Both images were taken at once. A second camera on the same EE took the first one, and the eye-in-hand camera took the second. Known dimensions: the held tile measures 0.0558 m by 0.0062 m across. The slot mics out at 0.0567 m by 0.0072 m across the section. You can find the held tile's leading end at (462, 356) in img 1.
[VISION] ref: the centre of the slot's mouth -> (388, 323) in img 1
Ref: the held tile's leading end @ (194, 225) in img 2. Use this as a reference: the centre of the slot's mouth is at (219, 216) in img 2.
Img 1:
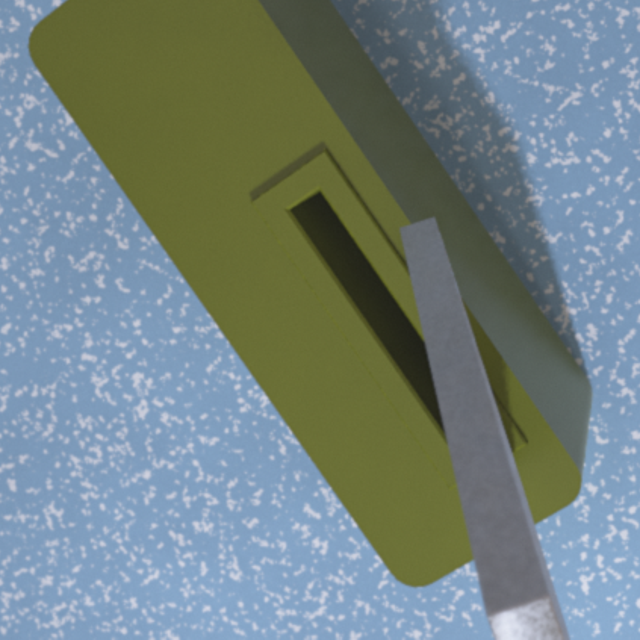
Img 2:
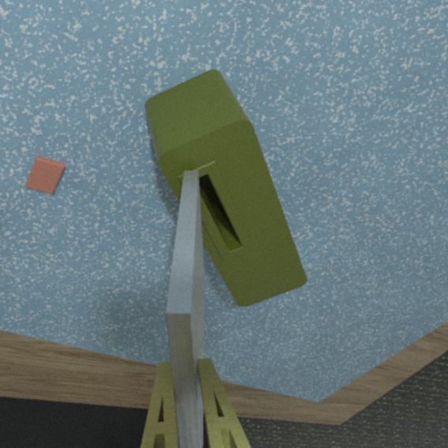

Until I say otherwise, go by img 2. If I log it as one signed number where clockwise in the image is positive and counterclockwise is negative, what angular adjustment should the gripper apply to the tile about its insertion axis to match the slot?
-19°

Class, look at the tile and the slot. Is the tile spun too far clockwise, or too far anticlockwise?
clockwise

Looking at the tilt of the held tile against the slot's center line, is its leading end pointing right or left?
right

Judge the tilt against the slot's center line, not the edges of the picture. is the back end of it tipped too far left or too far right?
left

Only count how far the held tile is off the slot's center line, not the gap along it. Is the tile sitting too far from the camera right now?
No

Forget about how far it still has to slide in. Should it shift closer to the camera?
No

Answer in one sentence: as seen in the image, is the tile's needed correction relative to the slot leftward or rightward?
Its needed correction is rightward.

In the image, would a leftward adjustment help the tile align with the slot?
No

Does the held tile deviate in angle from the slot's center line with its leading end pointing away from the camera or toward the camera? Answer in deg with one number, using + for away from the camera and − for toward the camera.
19

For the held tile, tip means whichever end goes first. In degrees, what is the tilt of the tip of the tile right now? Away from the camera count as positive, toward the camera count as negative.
+19°
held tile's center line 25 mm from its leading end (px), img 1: (484, 435)
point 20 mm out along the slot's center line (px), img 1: (362, 355)
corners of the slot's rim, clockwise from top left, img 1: (288, 209), (318, 189), (487, 435), (456, 453)
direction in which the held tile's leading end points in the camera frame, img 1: [-0.15, -0.38, 0.91]
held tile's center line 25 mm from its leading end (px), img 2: (193, 255)
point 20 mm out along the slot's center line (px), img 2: (230, 247)
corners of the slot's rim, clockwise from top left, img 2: (193, 180), (207, 174), (242, 247), (229, 252)
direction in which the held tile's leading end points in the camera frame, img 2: [0.13, -0.37, 0.92]
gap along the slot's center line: 10 mm
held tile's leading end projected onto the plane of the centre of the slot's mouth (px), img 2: (190, 211)
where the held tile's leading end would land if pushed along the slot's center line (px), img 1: (470, 340)

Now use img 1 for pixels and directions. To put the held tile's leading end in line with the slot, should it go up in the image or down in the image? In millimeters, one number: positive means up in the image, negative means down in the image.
3
